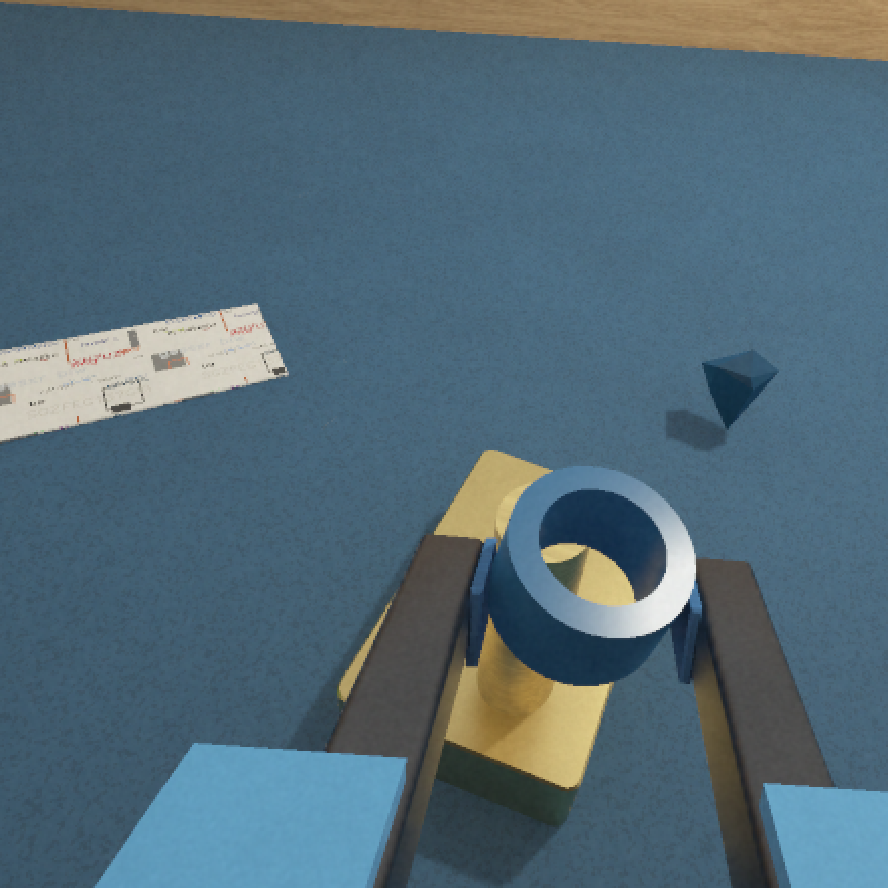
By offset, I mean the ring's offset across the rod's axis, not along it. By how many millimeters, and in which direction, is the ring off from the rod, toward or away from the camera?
20.2 mm toward the camera

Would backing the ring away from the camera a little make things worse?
No

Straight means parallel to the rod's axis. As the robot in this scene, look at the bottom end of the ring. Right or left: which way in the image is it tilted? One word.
left

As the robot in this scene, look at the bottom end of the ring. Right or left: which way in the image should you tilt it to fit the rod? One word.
right

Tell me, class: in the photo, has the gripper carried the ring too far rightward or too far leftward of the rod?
It has carried it too far rightward.

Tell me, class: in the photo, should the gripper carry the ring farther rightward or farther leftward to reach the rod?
It should carry it farther leftward.

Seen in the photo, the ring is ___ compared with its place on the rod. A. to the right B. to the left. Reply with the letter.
A
